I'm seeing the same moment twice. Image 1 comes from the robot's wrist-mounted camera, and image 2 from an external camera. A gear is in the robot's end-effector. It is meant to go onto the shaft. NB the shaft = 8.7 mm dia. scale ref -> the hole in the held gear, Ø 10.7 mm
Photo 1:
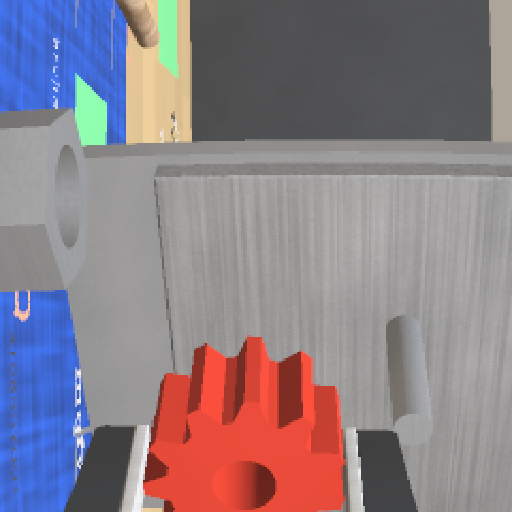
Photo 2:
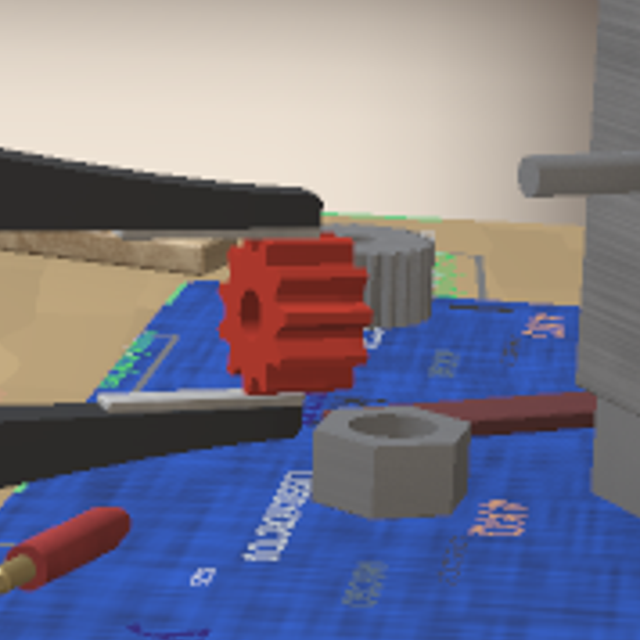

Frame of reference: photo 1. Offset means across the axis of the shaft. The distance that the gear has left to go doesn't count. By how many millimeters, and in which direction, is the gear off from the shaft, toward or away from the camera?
26.0 mm toward the camera
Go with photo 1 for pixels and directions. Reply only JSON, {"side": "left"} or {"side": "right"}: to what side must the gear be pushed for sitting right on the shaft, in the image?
{"side": "right"}
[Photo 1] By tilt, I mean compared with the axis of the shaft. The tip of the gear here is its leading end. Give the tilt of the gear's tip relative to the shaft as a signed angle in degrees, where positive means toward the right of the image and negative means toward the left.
-2°
